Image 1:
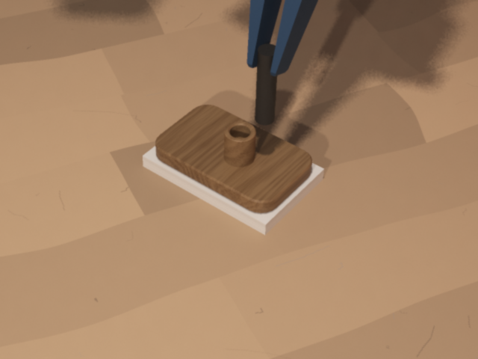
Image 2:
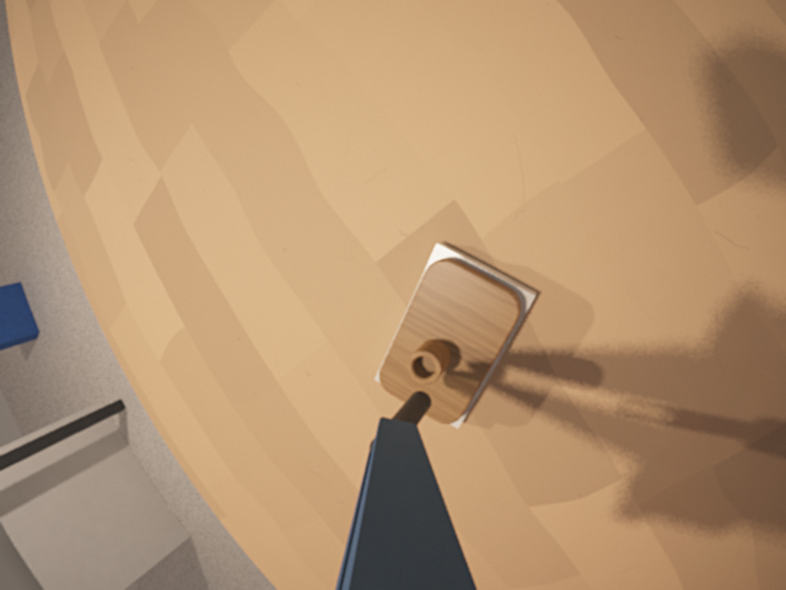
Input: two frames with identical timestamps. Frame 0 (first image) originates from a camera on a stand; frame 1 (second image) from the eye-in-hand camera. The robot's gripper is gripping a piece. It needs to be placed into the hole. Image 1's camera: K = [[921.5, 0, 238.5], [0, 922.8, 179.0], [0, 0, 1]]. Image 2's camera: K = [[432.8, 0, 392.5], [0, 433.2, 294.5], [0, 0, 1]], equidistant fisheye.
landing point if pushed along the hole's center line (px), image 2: x=427, y=393
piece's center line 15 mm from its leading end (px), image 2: x=408, y=417
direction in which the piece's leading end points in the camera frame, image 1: [-0.02, 0.72, 0.69]
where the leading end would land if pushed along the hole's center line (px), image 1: x=263, y=132
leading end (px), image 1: x=264, y=118
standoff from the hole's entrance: 8.3 mm
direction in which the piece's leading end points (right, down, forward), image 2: [0.38, -0.21, 0.90]
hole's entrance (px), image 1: x=240, y=130
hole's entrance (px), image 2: x=423, y=368
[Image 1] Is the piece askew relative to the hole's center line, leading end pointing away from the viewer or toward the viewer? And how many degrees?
away, 1°
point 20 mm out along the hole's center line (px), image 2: x=407, y=386
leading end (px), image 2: x=420, y=401
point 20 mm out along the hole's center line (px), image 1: x=241, y=97
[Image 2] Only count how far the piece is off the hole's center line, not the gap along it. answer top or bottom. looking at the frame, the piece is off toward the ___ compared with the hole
bottom
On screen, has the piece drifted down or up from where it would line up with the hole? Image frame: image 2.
Down
